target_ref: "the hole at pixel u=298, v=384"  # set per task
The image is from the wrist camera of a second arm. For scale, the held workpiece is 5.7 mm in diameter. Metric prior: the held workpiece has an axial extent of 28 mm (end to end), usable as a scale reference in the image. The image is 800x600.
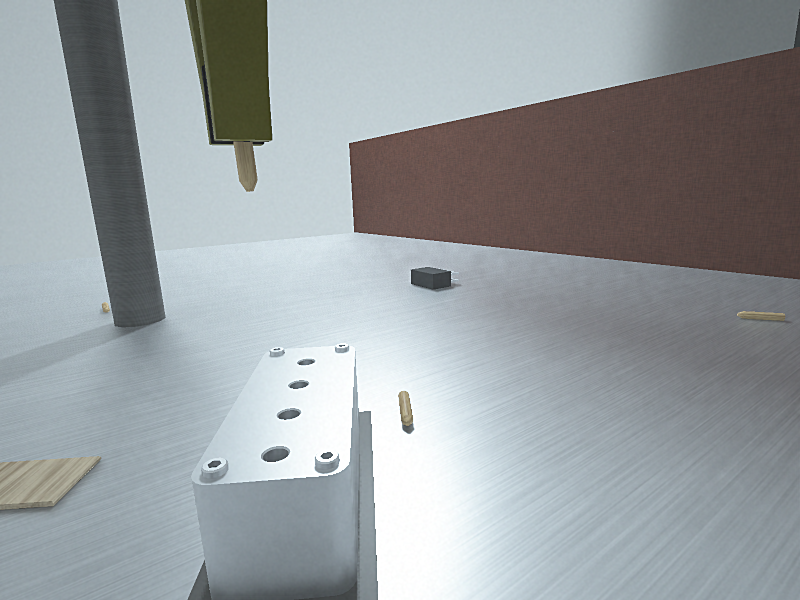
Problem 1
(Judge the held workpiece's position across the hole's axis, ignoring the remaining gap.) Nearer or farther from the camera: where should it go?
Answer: nearer
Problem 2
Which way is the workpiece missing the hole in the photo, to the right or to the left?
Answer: It's missing it to the left.
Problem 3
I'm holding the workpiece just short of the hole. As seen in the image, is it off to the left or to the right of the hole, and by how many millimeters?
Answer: To the left, 9 mm
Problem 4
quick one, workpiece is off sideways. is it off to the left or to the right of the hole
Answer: to the left
